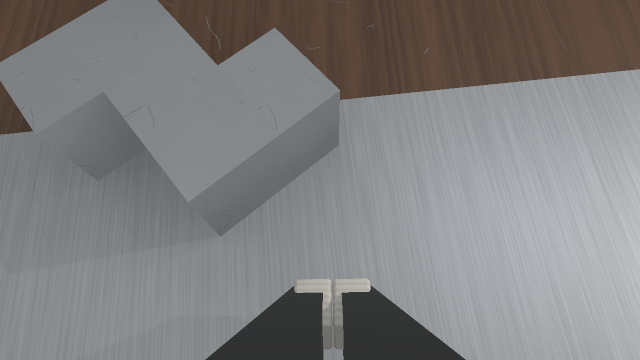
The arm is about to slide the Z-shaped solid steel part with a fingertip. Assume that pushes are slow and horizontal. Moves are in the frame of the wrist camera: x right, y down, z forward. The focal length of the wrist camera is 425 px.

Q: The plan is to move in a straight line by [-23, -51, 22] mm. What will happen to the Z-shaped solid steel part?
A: It slides, and turns counterclockwise by about 15° (seen from above).

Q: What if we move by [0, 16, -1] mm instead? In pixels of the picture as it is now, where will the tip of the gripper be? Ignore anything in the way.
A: [332, 353]
